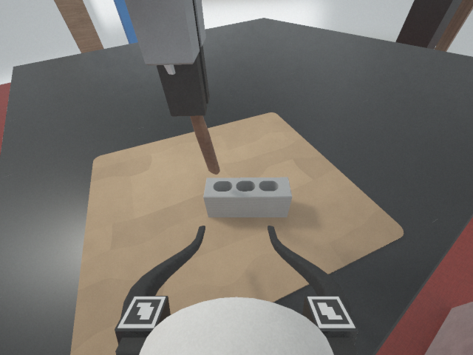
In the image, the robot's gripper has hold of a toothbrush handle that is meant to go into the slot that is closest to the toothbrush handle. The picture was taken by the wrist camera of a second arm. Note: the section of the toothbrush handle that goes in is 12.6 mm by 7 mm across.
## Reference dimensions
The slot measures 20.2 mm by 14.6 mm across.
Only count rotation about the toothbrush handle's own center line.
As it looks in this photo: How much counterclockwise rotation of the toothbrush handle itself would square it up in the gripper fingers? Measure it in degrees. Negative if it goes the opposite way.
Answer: 28

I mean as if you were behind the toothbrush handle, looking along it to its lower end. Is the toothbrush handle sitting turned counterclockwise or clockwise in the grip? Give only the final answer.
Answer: clockwise

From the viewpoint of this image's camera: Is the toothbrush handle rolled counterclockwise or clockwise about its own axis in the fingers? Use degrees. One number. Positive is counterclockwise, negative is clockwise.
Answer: -28

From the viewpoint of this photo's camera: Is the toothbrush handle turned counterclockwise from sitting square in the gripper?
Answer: no
